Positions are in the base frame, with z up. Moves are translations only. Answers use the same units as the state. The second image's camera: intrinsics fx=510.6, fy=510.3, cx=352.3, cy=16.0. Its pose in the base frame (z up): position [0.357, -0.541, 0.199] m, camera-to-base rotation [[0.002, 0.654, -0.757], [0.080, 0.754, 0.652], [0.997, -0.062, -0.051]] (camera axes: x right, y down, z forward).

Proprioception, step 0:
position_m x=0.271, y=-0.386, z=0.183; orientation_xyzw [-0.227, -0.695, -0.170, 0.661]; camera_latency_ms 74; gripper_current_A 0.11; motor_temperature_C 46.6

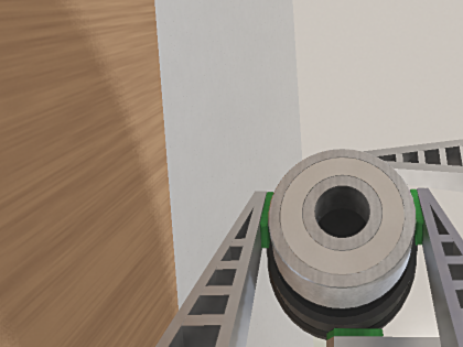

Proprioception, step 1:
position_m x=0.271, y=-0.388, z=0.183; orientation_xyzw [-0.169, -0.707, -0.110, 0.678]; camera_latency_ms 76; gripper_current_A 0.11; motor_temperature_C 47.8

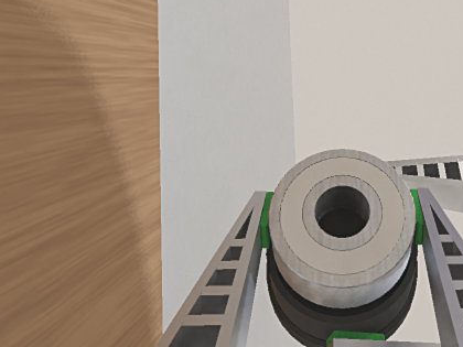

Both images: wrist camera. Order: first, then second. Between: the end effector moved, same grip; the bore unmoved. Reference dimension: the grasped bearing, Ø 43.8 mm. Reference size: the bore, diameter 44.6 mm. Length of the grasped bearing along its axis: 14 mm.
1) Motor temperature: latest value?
47.8 C
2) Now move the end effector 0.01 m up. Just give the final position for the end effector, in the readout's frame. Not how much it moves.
x=0.271, y=-0.388, z=0.193
